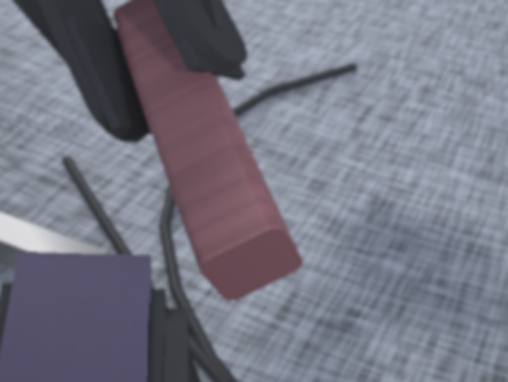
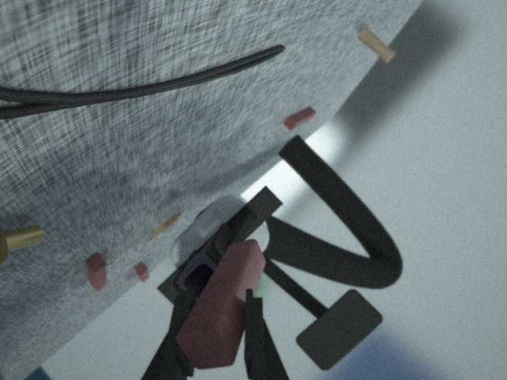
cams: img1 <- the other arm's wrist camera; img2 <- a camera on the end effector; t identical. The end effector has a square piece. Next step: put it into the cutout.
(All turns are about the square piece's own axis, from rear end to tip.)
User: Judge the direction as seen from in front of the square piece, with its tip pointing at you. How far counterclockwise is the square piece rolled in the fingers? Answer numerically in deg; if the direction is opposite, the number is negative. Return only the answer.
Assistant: -21
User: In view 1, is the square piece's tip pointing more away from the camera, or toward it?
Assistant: Toward
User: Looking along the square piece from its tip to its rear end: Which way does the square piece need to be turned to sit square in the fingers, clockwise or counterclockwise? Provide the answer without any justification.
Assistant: Counterclockwise
